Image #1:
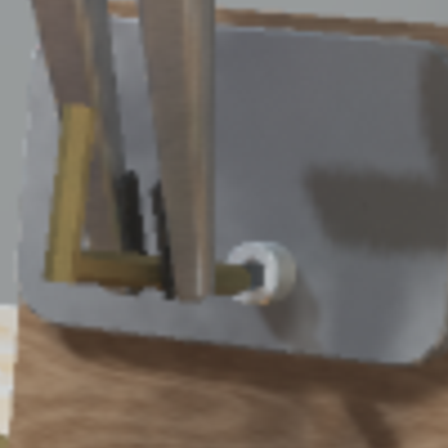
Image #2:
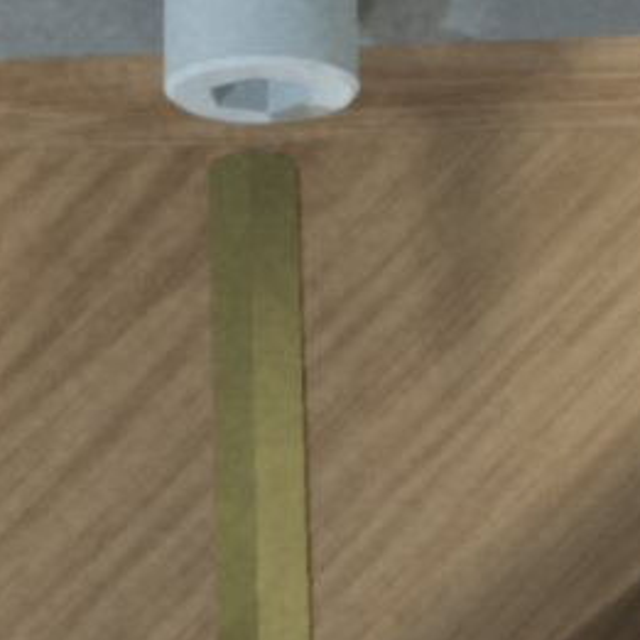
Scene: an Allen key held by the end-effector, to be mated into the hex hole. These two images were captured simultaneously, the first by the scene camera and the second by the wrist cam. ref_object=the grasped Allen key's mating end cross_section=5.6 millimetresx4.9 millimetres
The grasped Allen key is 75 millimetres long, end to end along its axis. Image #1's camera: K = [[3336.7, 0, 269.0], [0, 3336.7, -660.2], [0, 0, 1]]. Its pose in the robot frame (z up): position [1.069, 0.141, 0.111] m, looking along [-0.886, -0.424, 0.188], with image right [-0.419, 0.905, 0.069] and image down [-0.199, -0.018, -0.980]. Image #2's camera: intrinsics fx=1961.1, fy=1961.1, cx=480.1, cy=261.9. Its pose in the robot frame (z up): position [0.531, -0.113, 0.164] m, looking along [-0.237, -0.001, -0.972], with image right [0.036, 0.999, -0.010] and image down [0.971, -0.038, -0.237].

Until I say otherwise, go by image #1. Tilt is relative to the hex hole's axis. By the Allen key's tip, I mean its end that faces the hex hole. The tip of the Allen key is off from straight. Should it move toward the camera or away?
toward
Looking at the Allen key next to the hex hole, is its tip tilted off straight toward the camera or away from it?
Its tip is tilted off away from the camera.
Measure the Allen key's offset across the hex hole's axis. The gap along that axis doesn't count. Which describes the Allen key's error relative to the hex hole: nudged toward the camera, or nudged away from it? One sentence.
It's nudged away from the camera.
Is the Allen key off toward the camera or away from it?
away
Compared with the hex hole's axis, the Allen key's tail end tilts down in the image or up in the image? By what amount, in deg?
Up, 4.6°
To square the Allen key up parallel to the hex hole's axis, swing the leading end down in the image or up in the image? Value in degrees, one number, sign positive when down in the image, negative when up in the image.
-4.6
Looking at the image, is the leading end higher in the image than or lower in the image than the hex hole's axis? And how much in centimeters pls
Lower, 0.1 cm
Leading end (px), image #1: [239, 280]
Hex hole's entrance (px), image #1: [251, 274]
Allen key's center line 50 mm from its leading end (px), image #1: [120, 269]
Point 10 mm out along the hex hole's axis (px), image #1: [227, 277]
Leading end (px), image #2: [254, 163]
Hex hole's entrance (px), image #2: [262, 95]
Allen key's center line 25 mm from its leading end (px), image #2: [264, 603]
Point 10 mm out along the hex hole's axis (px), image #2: [264, 265]
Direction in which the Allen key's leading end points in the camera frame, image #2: [-0.06, -0.95, 0.32]
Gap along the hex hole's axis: 0.4 cm
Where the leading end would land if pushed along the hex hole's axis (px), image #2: [254, 101]
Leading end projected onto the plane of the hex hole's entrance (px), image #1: [247, 279]
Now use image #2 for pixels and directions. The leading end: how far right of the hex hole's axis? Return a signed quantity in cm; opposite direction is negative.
0.0
